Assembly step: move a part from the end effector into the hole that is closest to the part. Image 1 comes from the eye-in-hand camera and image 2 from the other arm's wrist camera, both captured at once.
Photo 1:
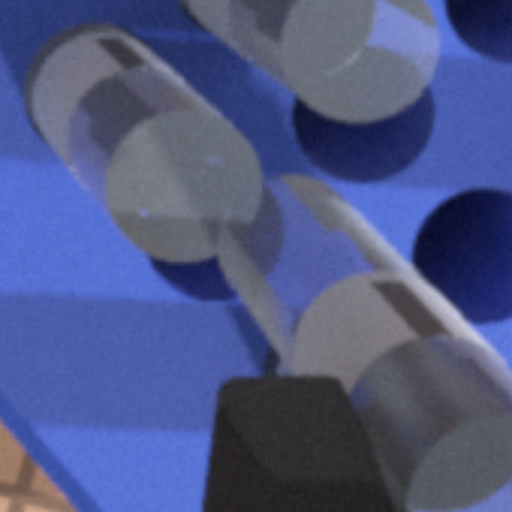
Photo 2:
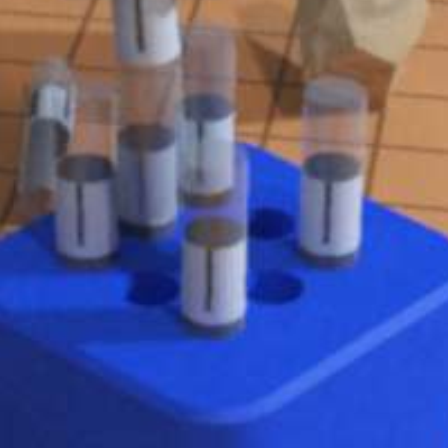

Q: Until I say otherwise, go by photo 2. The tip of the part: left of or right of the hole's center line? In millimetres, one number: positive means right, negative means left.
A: 1.3
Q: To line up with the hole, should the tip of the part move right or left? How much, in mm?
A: left, 1.3 mm
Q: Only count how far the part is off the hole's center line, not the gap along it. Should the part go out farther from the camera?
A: No
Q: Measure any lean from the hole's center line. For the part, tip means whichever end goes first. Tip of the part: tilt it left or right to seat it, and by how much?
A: Left by 3°
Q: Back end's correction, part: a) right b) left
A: a
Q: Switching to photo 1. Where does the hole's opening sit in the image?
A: [214, 233]
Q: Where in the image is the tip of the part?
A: [286, 240]
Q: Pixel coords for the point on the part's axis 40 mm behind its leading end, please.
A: [464, 457]
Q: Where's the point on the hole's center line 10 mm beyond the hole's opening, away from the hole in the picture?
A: [252, 274]
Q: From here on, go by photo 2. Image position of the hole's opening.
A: [149, 288]
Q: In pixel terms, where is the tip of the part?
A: [158, 206]
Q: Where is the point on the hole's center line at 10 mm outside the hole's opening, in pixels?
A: [148, 226]
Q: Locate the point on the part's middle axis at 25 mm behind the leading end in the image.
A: [146, 39]
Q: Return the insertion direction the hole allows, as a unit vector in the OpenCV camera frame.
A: [-0.03, 0.80, 0.60]
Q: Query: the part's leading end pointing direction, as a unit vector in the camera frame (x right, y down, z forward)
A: [0.02, 0.80, 0.60]
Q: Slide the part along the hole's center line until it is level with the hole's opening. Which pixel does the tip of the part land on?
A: [158, 278]
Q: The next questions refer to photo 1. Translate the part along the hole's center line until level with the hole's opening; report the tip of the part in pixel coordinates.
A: [240, 194]
